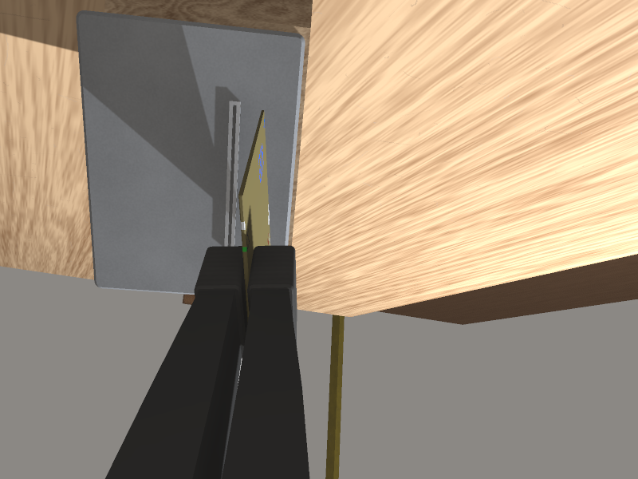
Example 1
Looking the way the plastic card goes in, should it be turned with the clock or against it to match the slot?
With it
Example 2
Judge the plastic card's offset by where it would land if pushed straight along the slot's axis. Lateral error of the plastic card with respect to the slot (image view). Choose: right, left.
Right
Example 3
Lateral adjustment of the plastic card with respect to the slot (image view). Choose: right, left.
Left
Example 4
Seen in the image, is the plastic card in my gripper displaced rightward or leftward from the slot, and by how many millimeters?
Rightward, 13 mm
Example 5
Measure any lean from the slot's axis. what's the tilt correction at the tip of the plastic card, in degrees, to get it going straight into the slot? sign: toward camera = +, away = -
-3°
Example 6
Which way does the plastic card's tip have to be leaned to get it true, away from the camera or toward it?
Away
